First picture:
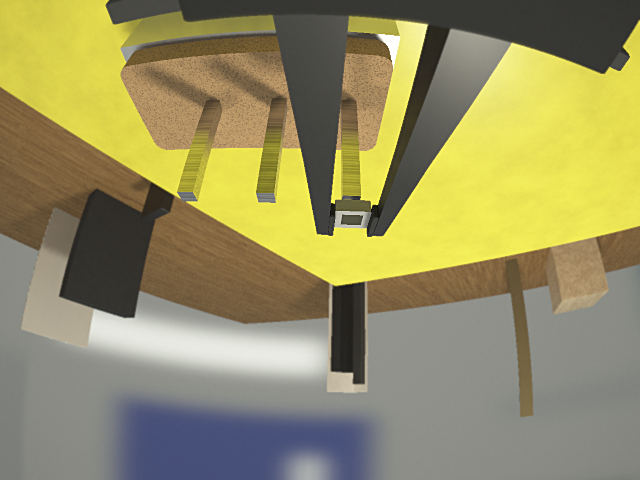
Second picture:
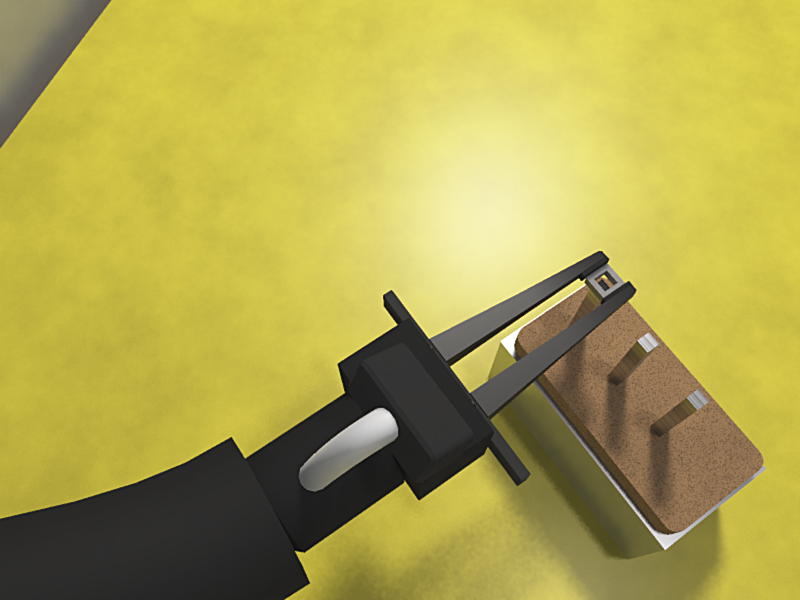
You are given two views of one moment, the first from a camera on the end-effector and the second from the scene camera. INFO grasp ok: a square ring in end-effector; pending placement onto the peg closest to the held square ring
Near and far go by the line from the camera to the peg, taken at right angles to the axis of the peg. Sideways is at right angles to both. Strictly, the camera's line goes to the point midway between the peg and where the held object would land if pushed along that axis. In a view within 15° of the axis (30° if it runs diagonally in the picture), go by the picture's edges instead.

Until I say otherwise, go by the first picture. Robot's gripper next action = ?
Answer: It's lined up and straight, so guide it straight on.
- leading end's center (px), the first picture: [351, 208]
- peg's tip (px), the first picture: [350, 200]
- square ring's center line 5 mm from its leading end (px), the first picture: [351, 218]
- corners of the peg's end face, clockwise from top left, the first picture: [342, 195], [361, 196], [358, 205], [341, 205]
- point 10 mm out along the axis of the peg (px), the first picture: [351, 220]
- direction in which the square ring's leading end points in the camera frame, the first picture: [0.02, -0.91, 0.42]
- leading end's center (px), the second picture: [603, 285]
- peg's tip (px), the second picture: [601, 288]
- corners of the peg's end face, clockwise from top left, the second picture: [590, 286], [602, 279], [612, 290], [600, 298]
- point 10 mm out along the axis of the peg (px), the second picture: [606, 281]
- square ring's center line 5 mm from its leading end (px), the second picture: [605, 281]
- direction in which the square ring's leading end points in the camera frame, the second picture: [0.01, 0.40, 0.92]
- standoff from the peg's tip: 3.9 mm
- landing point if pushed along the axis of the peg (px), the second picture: [601, 288]
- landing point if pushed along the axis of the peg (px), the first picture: [351, 200]
